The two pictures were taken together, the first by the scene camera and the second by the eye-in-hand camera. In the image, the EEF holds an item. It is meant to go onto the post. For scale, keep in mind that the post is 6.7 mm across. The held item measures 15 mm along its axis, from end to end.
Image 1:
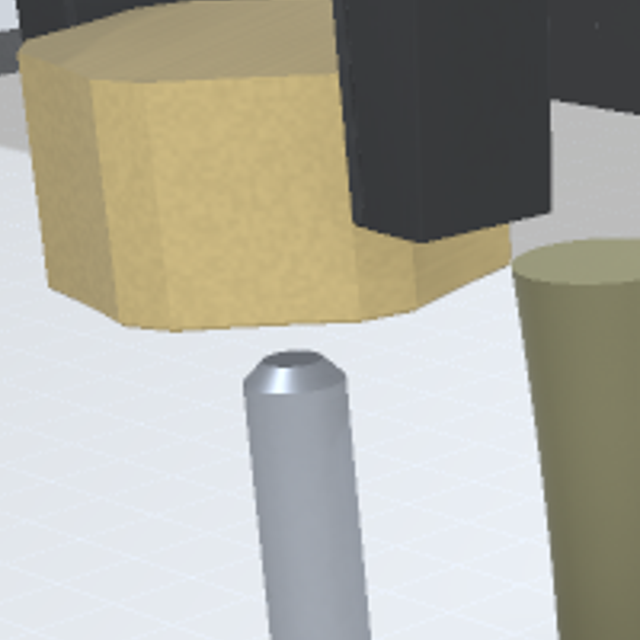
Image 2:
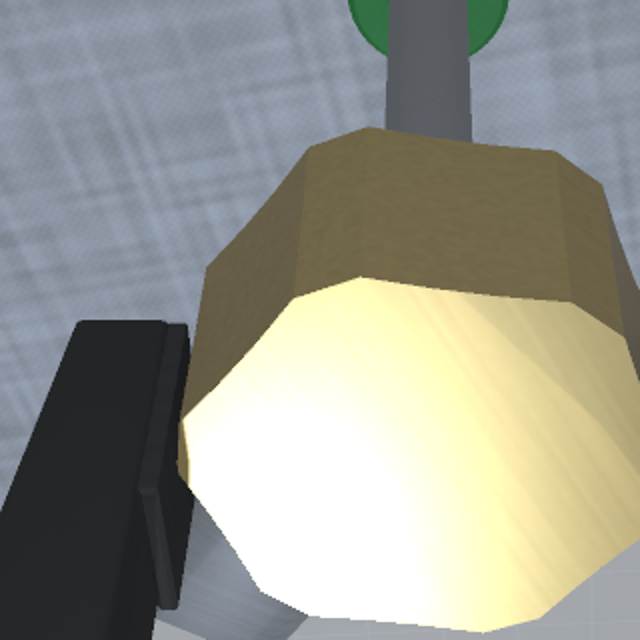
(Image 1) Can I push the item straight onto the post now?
Yes. It's lined up and straight, so guide it straight on.

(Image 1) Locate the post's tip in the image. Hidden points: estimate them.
[292, 358]

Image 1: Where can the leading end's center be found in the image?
[283, 271]

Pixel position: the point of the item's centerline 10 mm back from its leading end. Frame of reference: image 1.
[267, 118]

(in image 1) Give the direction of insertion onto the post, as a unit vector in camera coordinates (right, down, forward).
[0.03, 0.92, 0.39]

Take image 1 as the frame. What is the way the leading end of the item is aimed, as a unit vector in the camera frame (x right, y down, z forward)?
[0.03, 0.92, 0.39]

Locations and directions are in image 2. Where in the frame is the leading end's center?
[428, 314]

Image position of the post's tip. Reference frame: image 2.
[428, 262]

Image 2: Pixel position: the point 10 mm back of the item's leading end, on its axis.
[428, 415]

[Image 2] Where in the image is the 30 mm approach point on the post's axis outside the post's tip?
[428, 586]

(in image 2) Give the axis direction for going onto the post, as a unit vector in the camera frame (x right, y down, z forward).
[0.00, -0.70, 0.72]

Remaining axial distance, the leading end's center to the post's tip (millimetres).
5.9 mm

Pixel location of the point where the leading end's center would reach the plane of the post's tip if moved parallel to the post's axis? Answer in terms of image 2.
[428, 262]

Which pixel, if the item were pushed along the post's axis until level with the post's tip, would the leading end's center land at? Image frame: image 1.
[292, 358]
